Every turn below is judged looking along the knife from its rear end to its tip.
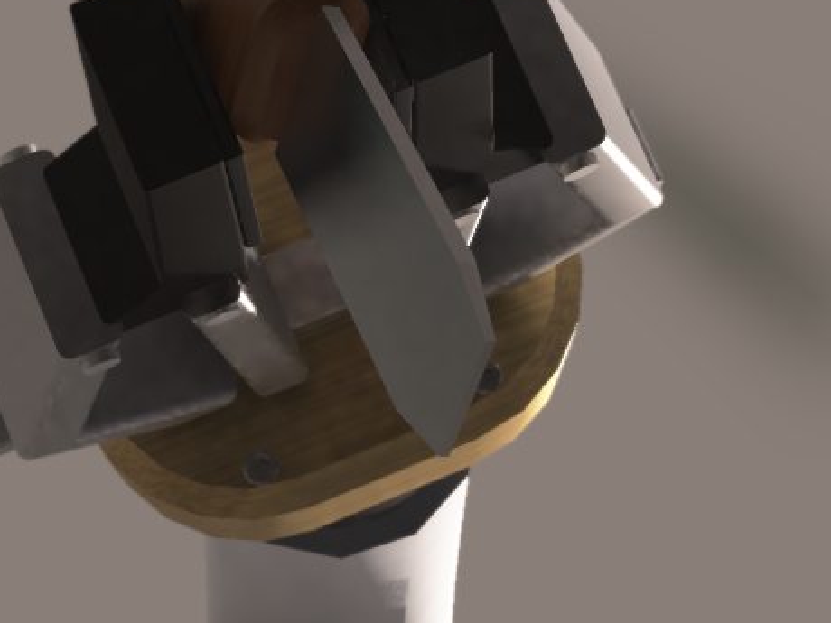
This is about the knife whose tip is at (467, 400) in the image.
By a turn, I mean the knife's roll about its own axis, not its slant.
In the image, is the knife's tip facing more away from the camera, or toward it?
toward
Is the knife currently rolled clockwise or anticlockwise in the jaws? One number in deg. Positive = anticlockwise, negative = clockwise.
30
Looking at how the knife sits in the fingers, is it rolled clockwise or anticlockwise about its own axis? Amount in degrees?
anticlockwise, 30°
